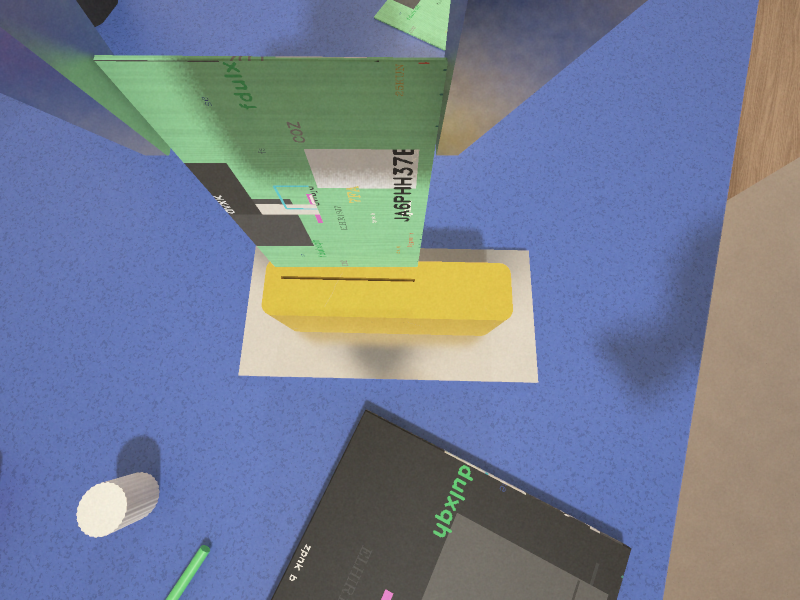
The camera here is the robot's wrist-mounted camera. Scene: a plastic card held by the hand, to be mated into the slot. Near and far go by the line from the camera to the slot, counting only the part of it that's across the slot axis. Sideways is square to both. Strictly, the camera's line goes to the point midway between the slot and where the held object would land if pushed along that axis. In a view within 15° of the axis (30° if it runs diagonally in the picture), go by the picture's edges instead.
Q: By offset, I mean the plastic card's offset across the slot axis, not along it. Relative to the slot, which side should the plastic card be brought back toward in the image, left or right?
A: Left
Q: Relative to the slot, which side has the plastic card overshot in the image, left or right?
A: Right
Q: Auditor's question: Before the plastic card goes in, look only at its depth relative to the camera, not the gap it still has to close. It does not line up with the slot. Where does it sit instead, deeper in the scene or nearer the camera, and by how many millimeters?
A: Deeper in the scene, 1.2 mm
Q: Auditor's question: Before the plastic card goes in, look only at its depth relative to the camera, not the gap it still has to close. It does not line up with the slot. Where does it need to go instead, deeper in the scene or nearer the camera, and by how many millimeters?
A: Nearer the camera, 1.2 mm
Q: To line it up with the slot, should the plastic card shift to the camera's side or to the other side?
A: the camera's side
